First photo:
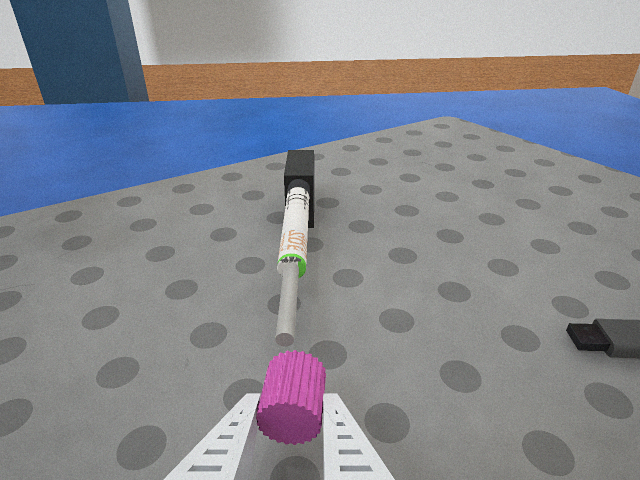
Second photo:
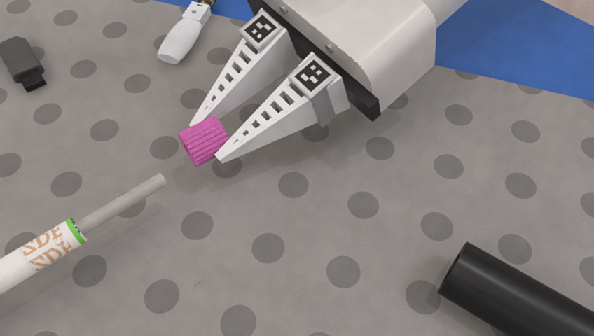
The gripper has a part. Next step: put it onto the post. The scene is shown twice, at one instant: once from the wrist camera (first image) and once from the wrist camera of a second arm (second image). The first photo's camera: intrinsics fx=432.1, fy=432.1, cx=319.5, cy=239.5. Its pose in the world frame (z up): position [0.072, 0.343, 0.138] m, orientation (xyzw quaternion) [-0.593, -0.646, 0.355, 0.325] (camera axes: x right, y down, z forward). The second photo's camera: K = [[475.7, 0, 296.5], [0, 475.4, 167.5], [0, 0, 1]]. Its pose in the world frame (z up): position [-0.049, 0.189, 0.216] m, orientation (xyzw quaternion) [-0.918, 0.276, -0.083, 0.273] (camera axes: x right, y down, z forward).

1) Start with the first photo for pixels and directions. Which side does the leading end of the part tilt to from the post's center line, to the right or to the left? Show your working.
Leading end at (296, 371)
10 mm back along its center line: (292, 397)
If it were straight, that would be at (295, 398)
The difference has a component of 2.7 px to the left
At about 3.37 px/mm, that's 2.7 / 3.37 = 0.8 mm
Its back end leans asin(0.8 / 10) = 5° that way, so its leading end points to the right
Answer: right
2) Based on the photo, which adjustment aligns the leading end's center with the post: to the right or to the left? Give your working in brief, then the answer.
Leading end at (296, 371), post at (284, 339)
Gap along the axis ≈ 16.4 mm
Pushed straight on, it lands at (299, 334)
Its miss has a component of 13.7 px to the right
Scale that way ≈ 2.86 px/mm
Offset = 13.7 / 2.86 = 4.8 mm
Answer: left
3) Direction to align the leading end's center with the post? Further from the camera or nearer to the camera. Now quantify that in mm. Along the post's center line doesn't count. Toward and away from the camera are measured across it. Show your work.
The first photo: leading end at (296, 371), post at (284, 339)
The second photo: leading end at (187, 150), post at (163, 178)
Let g be the gap along the axis, d the offset away from the first photo's camera, and s the offset to the right in the first photo
s ≈ 4.8 mm
In the first photo it looks 9.4 mm out along the axis: 0.72 g + 0.7 d - 0.01 s = 9.4
In the second photo it looks 16.2 mm out along the axis: 0.99 g - 0.08 d - 0.07 s = 16.2
Solving: g = 16.4 mm, d = -3.4 mm
Answer: 3.4 mm further
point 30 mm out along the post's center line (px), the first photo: (277, 414)
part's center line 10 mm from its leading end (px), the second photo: (205, 140)
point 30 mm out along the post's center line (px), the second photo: (217, 146)
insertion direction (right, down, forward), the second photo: [-0.78, 0.52, -0.34]
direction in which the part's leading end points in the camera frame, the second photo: [-0.83, 0.48, -0.28]
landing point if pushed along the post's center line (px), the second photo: (157, 168)
